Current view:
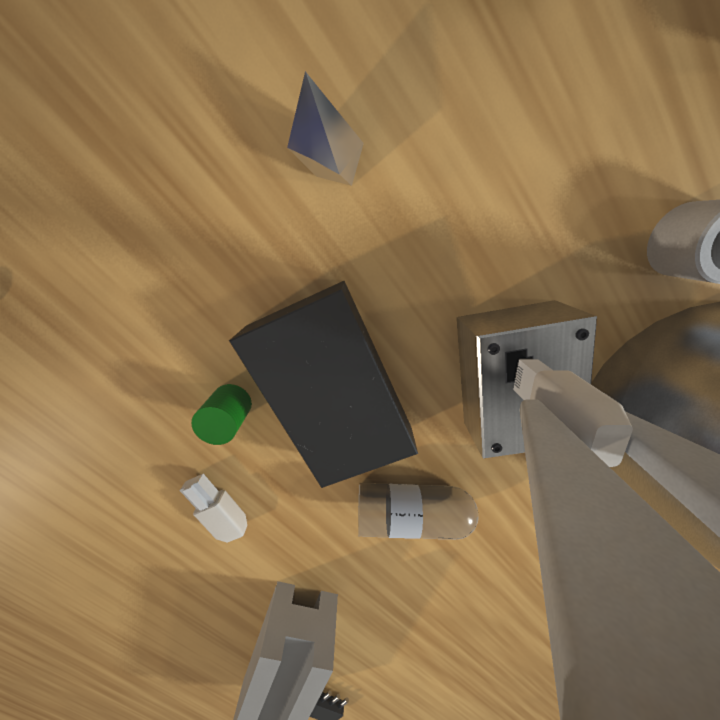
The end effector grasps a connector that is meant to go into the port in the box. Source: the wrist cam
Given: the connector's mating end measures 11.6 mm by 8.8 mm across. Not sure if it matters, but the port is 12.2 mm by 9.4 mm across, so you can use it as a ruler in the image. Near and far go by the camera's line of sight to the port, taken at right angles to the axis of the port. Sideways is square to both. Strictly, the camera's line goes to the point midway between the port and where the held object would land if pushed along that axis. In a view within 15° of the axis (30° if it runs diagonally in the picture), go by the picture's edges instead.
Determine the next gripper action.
Twist the connector 10° counterclockwise, as seen from its tail end. Then guide it straight in.

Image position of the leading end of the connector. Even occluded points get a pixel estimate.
(525, 374)

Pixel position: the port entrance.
(516, 366)

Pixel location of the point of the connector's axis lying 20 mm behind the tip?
(557, 402)

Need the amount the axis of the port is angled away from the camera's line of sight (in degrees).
34

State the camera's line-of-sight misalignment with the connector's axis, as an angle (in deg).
36

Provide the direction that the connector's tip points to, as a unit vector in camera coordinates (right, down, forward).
[-0.02, -0.37, 0.93]

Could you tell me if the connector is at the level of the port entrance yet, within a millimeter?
No
